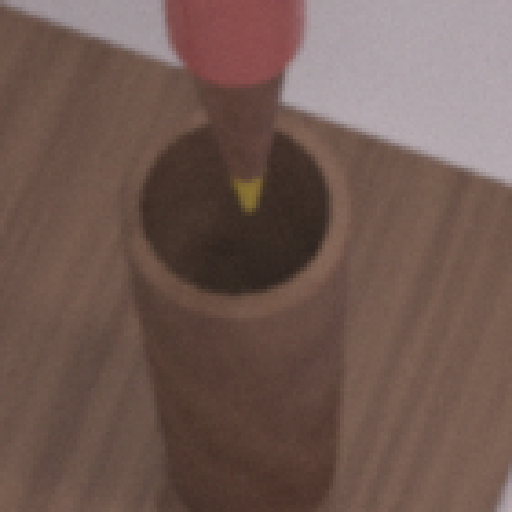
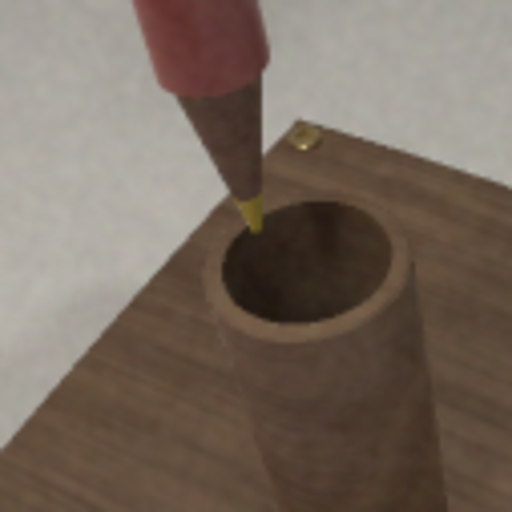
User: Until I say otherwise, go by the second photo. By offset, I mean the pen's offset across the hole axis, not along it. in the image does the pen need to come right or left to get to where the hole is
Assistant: right
